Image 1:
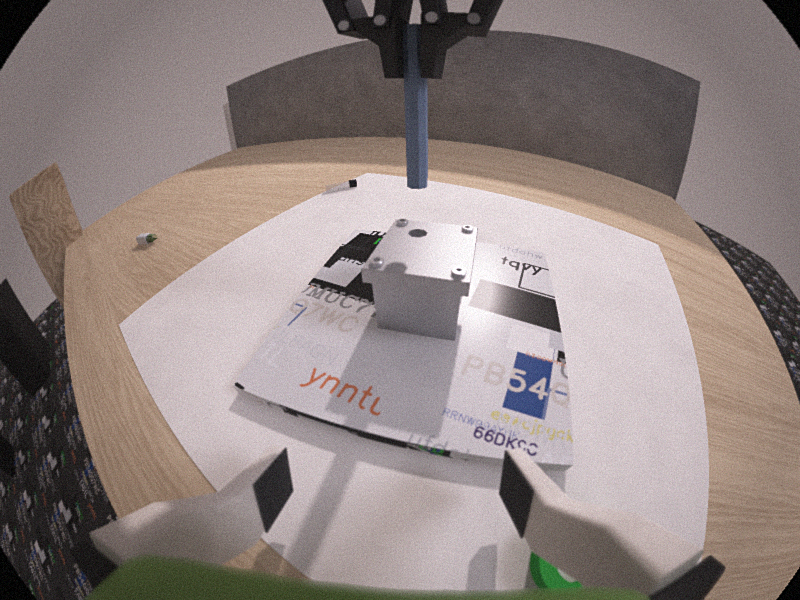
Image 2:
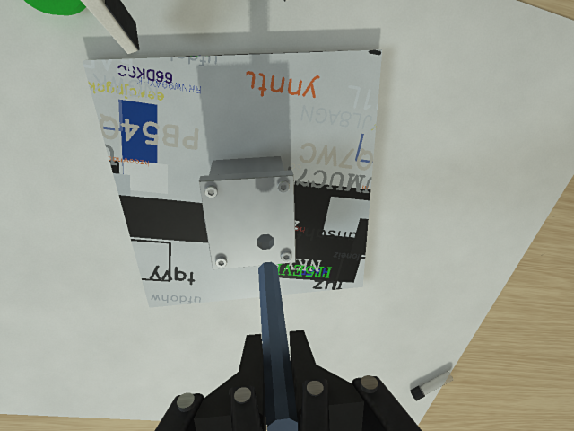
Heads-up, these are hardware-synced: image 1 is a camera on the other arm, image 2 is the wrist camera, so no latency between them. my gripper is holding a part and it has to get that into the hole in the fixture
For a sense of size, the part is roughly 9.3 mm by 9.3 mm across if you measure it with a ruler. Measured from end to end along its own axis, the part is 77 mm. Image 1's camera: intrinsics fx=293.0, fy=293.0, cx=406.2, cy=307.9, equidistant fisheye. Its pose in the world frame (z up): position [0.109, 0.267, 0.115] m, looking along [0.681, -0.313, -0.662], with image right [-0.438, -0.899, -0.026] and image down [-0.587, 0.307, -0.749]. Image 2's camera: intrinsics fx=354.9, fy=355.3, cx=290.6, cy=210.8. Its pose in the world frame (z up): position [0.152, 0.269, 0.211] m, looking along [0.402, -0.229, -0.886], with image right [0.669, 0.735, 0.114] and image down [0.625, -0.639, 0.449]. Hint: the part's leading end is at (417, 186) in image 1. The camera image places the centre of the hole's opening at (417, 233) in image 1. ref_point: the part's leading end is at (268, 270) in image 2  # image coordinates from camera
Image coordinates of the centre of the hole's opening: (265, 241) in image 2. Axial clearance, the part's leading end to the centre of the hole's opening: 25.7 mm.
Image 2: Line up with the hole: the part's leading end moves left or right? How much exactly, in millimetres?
0 mm

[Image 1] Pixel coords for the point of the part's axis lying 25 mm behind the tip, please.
(416, 135)

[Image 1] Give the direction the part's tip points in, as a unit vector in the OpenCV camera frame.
[0.03, 0.75, 0.66]

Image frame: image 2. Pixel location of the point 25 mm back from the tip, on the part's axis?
(271, 305)

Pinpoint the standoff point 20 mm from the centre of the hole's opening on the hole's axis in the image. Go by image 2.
(267, 263)

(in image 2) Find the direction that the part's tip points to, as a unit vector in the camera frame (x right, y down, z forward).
[-0.11, -0.45, 0.89]

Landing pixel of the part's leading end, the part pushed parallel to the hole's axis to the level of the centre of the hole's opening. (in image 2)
(265, 242)

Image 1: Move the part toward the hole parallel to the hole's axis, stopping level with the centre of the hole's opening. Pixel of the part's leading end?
(417, 233)
